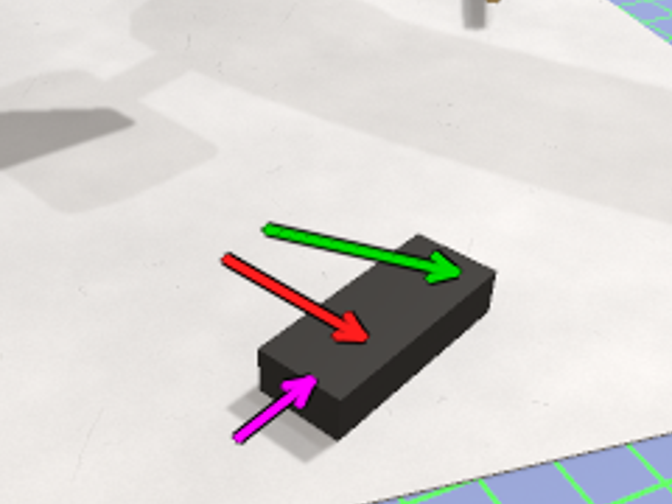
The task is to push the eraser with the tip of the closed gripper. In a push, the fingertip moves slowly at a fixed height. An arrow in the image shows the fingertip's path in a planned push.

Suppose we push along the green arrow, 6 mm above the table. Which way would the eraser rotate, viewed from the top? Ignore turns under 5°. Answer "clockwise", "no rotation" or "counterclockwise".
clockwise
